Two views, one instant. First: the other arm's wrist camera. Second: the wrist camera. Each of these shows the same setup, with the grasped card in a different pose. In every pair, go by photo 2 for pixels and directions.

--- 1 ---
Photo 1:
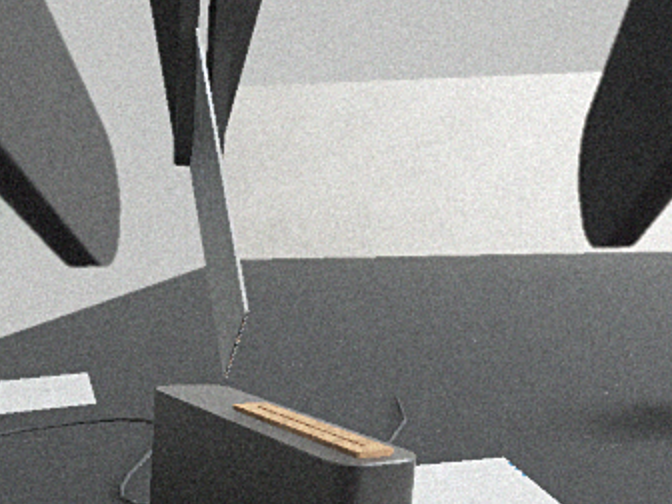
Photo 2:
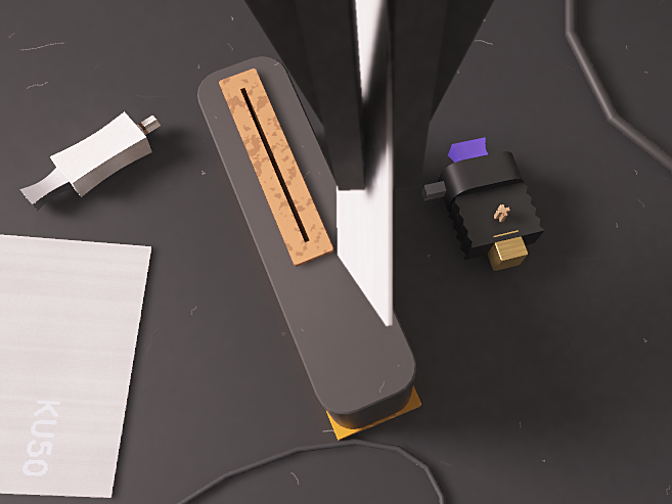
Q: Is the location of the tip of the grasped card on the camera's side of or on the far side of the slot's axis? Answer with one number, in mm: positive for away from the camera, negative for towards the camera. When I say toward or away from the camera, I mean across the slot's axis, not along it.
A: -12.9

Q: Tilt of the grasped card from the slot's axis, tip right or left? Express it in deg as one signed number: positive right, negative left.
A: -2.3
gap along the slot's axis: 20.0 mm

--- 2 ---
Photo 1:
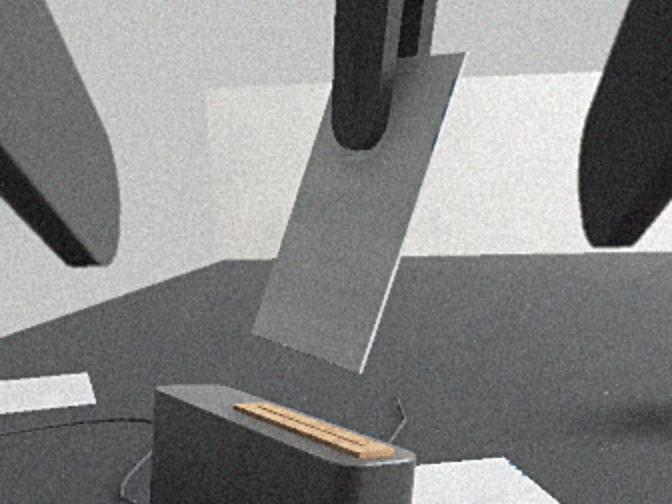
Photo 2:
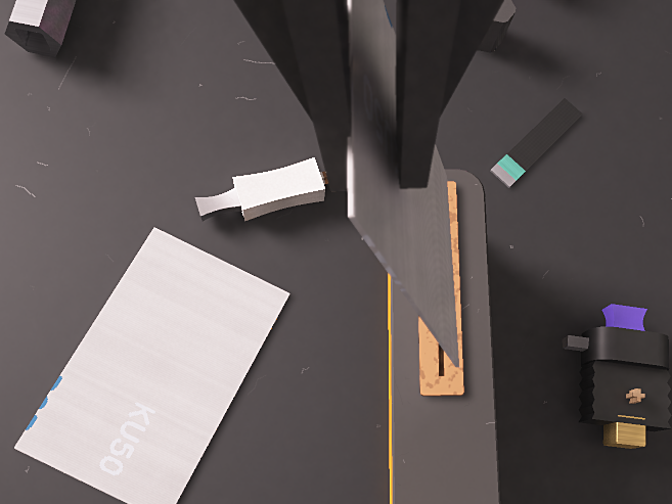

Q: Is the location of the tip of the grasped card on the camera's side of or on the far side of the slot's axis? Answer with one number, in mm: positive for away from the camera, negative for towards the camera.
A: -1.6

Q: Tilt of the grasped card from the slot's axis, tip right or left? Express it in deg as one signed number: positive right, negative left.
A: 15.2
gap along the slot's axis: 20.6 mm

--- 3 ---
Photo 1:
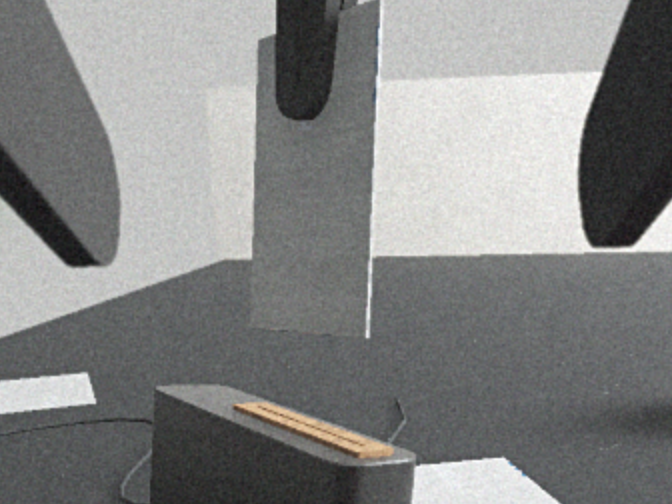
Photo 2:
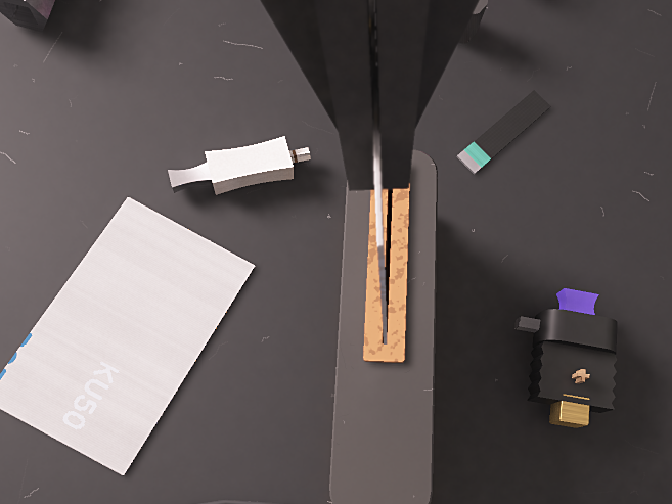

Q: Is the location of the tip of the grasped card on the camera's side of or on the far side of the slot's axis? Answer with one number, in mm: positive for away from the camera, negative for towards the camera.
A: -5.9

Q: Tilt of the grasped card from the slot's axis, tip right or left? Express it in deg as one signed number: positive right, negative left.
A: 0.1
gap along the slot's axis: 25.7 mm

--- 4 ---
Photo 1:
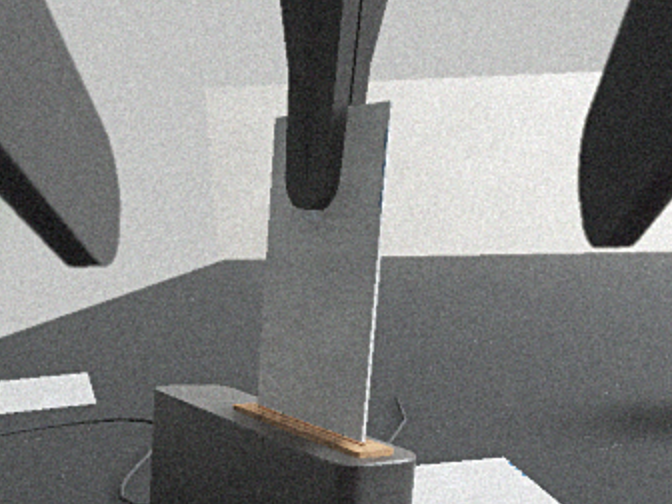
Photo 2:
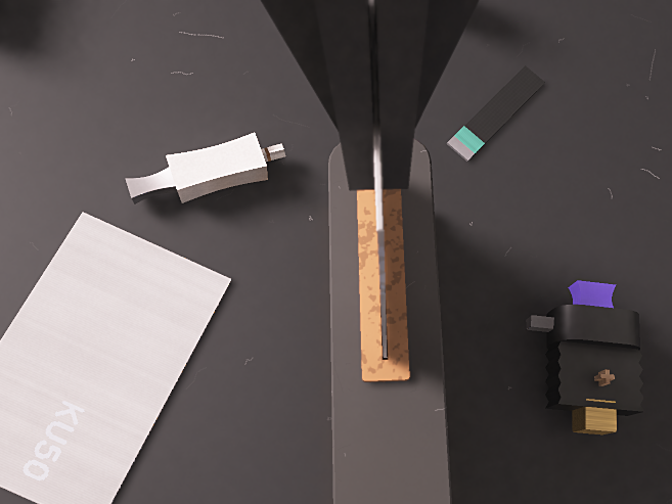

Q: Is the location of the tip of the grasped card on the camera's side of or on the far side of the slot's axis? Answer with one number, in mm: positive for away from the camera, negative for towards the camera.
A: 0.0

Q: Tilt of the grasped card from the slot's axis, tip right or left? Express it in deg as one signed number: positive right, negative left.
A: 0.0
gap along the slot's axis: 0.7 mm
